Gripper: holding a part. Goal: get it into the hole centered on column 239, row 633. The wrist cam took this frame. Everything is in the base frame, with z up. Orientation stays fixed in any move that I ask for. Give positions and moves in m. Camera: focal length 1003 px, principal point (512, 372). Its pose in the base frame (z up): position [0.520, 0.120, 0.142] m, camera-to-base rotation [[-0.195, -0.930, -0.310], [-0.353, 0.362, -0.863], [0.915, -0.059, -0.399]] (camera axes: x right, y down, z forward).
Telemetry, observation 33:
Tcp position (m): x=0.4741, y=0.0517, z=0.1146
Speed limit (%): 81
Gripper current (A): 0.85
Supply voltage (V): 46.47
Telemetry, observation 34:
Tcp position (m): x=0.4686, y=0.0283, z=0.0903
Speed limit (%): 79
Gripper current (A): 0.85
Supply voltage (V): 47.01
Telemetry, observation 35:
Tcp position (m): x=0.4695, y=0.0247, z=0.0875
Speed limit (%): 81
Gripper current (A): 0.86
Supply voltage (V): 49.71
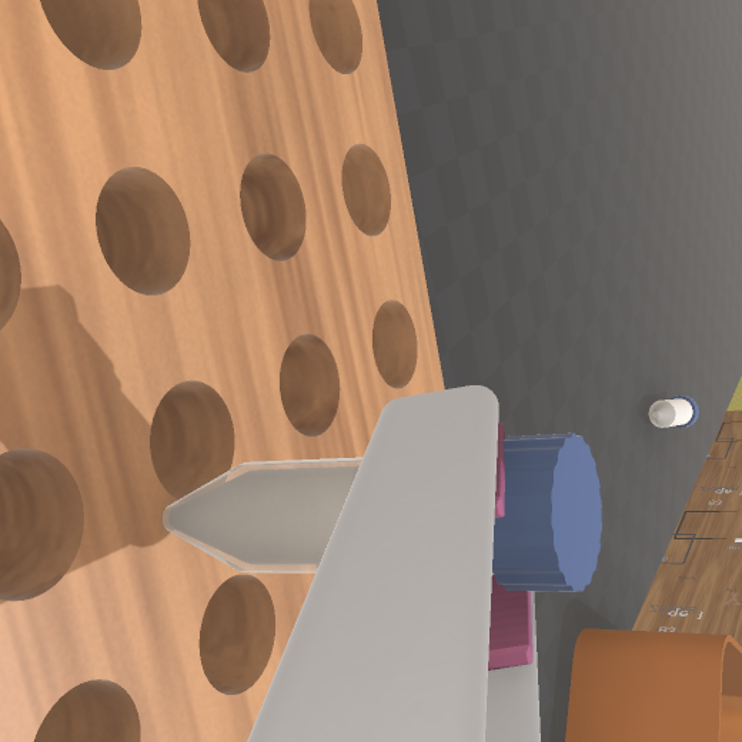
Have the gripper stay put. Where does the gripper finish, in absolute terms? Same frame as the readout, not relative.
x=0.4695, y=0.0247, z=0.0875
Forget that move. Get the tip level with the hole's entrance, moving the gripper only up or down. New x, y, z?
x=0.4695, y=0.0247, z=0.0873
